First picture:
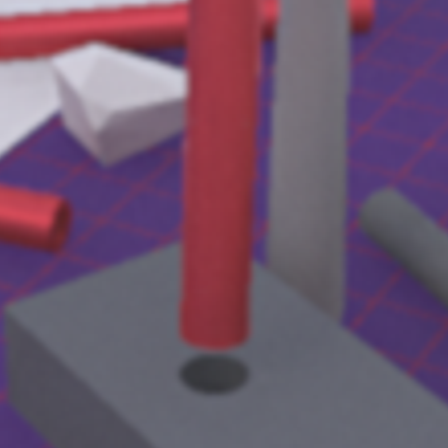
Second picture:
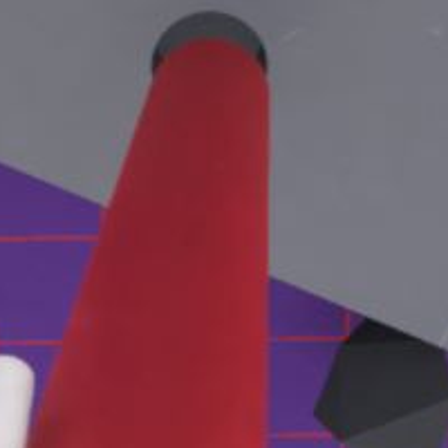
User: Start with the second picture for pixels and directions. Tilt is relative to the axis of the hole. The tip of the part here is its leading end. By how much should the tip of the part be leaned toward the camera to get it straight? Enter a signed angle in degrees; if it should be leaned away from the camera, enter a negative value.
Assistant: 8°
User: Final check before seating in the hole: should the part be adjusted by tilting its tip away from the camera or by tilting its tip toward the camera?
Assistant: It should be adjusted by tilting its tip 8° toward the camera.
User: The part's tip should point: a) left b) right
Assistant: a
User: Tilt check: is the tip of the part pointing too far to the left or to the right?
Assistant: right
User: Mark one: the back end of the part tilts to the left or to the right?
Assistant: left
